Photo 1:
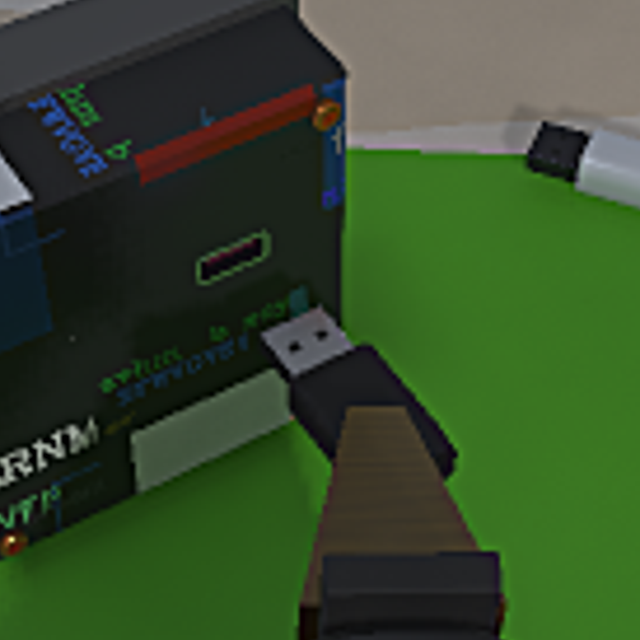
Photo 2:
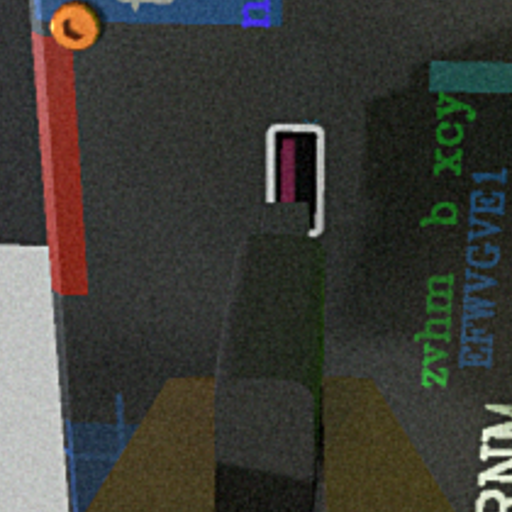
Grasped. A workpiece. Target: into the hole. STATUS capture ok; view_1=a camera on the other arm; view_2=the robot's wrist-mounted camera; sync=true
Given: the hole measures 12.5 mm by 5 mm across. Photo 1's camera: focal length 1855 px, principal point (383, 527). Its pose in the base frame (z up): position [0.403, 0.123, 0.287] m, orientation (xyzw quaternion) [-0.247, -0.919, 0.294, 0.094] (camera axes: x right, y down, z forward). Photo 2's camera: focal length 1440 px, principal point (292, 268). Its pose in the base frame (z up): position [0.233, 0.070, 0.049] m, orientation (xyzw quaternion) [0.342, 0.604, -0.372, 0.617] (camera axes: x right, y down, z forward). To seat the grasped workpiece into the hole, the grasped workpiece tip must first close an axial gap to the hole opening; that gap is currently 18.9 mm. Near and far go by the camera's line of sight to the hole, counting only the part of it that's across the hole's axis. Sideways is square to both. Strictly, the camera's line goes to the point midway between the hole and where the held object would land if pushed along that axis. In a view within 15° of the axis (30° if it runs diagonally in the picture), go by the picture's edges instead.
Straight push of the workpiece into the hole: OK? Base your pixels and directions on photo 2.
Yes. It's lined up and straight, so slide it straight in.
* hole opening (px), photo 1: (232, 258)
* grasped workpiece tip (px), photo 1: (290, 328)
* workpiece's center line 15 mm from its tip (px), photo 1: (338, 387)
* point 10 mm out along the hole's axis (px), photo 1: (262, 294)
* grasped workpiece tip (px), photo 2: (287, 254)
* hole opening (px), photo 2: (295, 181)
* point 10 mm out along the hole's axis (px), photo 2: (291, 217)
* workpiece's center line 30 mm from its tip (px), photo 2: (269, 410)
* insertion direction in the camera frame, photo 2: [0.05, -0.45, 0.89]
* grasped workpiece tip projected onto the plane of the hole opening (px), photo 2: (295, 181)
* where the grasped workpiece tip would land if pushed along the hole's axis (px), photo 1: (232, 258)
